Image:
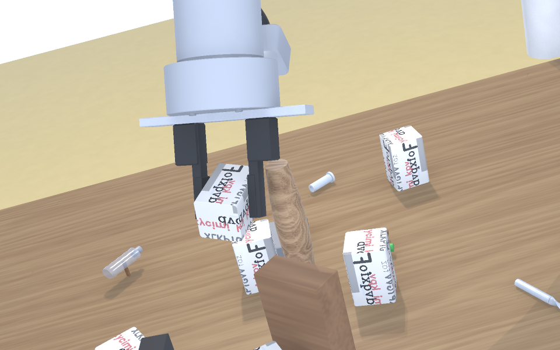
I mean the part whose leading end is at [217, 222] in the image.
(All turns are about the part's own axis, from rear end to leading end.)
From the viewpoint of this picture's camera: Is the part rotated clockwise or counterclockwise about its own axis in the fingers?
Clockwise
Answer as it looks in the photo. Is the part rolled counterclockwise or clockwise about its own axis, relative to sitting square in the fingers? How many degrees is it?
Clockwise, 9 deg
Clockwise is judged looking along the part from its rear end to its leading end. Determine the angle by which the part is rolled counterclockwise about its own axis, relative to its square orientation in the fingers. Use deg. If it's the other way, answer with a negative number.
9
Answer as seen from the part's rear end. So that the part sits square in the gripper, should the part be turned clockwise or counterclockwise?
Clockwise
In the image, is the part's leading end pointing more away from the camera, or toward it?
Toward
